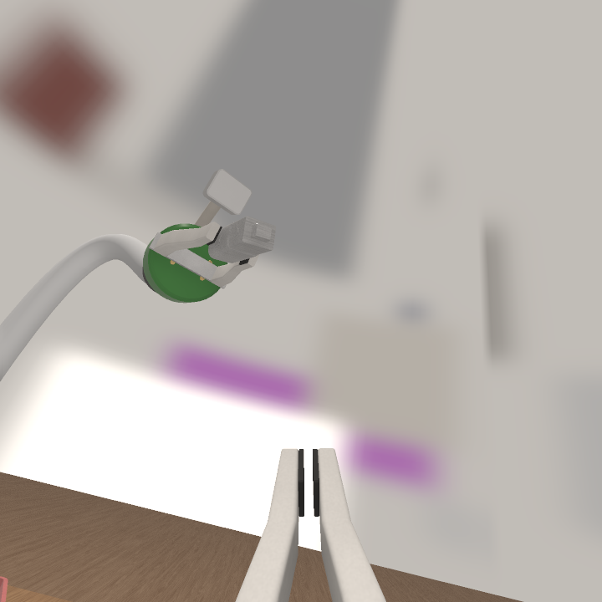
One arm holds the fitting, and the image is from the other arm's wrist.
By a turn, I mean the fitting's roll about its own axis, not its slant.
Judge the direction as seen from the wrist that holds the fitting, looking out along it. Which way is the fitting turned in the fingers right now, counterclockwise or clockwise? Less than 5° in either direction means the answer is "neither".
Clockwise
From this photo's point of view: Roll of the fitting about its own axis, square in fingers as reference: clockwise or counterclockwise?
Counterclockwise
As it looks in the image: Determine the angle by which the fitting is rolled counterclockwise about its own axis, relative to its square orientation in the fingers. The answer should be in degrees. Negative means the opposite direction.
17
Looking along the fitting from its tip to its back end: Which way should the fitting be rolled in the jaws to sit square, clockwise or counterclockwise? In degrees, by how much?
Clockwise, 17°
